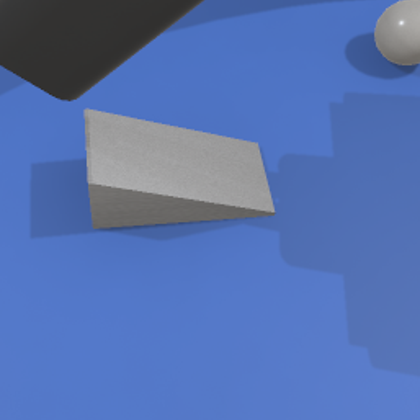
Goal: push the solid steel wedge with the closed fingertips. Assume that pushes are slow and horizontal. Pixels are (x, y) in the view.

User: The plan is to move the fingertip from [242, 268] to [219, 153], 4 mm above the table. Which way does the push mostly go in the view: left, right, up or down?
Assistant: up

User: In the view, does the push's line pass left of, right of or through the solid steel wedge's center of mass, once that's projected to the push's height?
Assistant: Right of it

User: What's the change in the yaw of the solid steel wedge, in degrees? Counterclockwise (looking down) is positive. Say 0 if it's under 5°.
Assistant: 41
